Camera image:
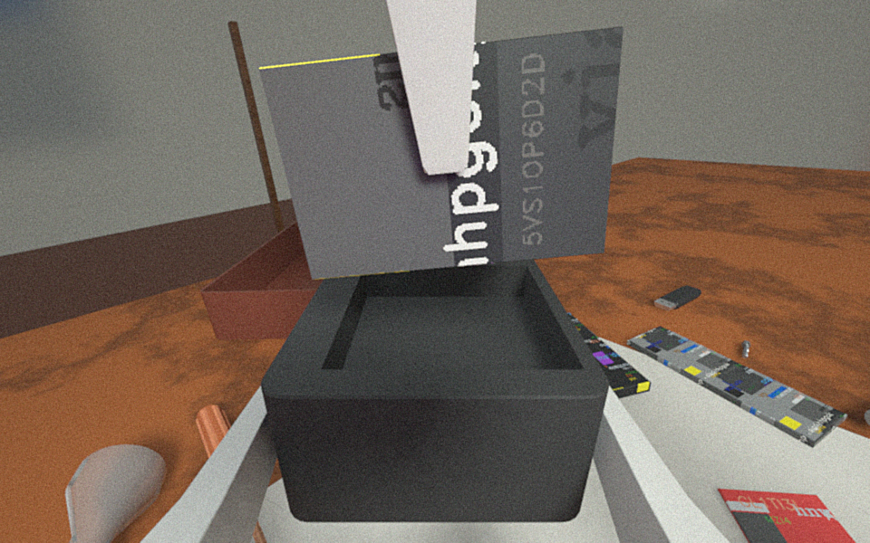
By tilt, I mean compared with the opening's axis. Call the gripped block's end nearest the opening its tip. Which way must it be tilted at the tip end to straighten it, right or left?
left
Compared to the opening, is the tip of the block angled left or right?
Right.
